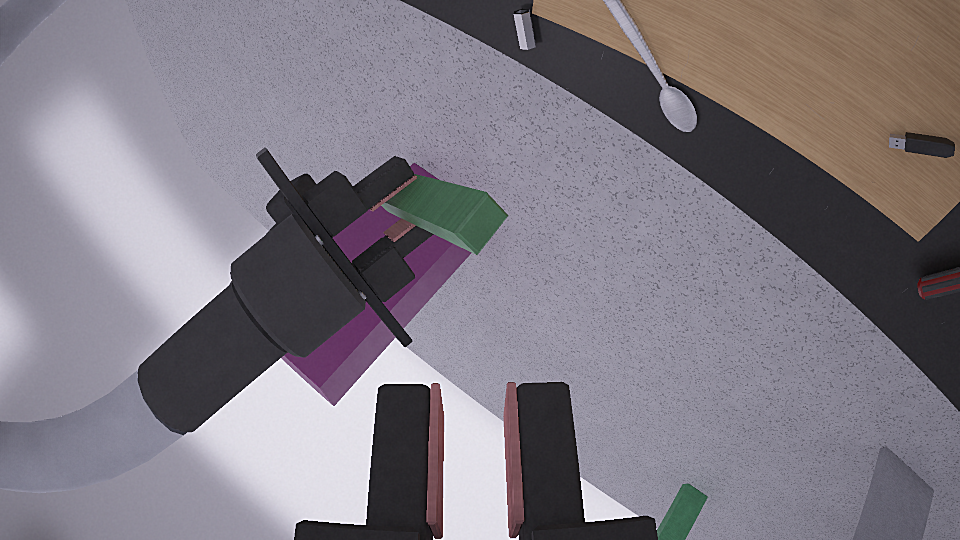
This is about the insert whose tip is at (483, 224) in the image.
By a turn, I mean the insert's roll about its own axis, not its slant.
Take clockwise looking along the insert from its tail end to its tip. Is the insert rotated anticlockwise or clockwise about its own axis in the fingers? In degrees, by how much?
13 deg clockwise
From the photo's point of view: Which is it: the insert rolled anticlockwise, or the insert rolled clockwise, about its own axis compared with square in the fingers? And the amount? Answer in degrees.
13 deg anticlockwise
